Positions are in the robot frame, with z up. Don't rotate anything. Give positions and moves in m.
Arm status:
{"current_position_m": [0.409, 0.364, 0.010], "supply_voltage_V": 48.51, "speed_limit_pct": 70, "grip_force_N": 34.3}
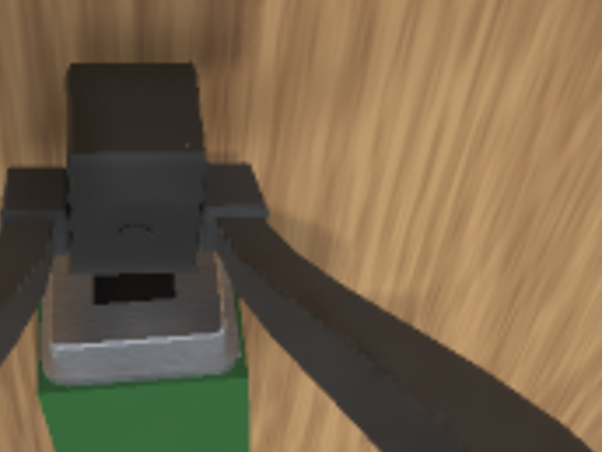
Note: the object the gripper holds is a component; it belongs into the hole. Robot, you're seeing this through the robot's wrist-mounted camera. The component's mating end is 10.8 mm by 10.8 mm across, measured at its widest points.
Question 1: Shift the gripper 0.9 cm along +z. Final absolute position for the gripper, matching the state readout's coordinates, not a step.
[0.409, 0.364, 0.019]
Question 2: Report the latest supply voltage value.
48.51 V
